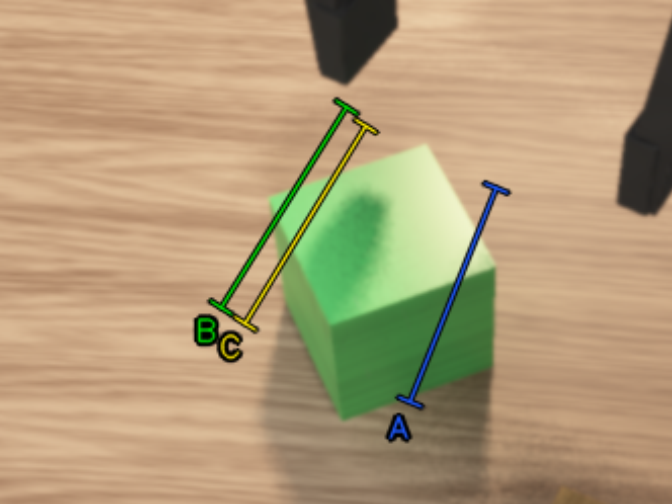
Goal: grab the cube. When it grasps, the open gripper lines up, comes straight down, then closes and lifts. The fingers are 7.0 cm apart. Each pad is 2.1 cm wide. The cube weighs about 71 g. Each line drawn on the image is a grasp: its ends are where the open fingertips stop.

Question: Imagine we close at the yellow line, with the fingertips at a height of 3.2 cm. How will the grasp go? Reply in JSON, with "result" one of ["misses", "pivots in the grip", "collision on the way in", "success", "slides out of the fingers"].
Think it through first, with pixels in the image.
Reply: Open fingertips: (245, 323) and (365, 126)
Way in: clear.
The fingers overlap it by 1.1 cm from their tips.
They meet a corner or a slope.
That's too steep for friction to hold.
Answer: {"result": "slides out of the fingers"}
